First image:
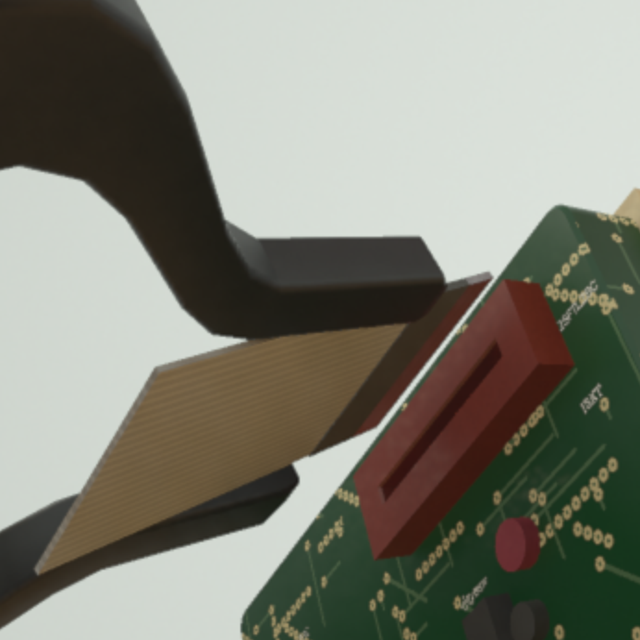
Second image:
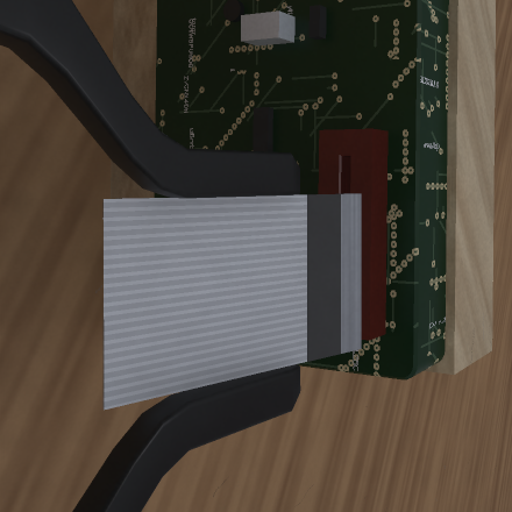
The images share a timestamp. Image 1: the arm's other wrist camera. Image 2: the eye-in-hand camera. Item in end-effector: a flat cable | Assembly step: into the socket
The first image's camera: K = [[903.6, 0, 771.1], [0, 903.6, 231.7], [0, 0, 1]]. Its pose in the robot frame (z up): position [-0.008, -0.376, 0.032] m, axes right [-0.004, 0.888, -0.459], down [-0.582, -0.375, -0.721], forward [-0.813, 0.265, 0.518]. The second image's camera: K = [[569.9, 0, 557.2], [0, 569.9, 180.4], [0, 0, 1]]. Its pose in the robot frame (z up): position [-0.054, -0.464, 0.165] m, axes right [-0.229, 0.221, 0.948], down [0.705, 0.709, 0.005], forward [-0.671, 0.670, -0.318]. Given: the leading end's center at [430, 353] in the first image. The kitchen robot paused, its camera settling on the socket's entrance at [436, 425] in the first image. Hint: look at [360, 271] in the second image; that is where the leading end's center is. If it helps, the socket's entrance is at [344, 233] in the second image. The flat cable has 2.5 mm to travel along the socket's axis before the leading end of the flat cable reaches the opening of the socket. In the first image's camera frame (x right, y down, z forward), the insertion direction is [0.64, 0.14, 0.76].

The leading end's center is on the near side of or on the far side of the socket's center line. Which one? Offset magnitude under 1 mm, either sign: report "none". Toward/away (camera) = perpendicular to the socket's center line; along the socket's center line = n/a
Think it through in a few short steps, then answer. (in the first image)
The first image: leading end at [430, 353], socket at [436, 425]
The second image: leading end at [360, 271], socket at [344, 233]
Let g be the gap along the axis, d the offset away from the first image's camera, and s the offset downward in the first image
s ≈ -8.6 mm
In the first image it looks 1.1 mm out along the axis: 0.86 g + 0.51 d + 0.02 s = 1.1
In the second image it looks -2.2 mm out along the axis: 0.63 g - 0.54 d + 0.55 s = -2.2
Solving: g = 2.5 mm, d = -1.7 mm
Final answer: Near side
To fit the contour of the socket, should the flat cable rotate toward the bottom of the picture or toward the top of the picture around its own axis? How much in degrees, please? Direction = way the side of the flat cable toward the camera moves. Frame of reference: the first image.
0°
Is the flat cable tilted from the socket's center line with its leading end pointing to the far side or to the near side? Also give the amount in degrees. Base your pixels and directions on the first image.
16° to the far side
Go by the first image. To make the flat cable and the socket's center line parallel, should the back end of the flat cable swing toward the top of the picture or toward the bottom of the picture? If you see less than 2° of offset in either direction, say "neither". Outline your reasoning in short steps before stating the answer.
Leading end at [430, 353]
30 mm back along its center line: [186, 443]
If it were straight, that would be at [139, 341]
The difference has a component of 102.3 px toward the bottom of the picture
At about 11.03 px/mm, that's 102.3 / 11.03 = 9.3 mm
Its back end leans asin(9.3 / 30) = 18° that way, so its leading end points toward the top of the picture
Final answer: Up
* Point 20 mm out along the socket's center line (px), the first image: [261, 430]
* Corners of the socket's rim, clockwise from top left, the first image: [494, 341], [500, 355], [383, 502], [379, 487]
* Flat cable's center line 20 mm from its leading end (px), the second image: [244, 286]
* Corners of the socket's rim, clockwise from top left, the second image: [340, 155], [349, 155], [347, 311], [338, 310]
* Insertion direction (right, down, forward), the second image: [0.32, 0.01, 0.95]
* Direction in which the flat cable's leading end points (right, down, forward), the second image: [0.67, 0.00, 0.74]
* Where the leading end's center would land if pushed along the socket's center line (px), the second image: [368, 269]
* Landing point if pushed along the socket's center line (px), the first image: [449, 354]
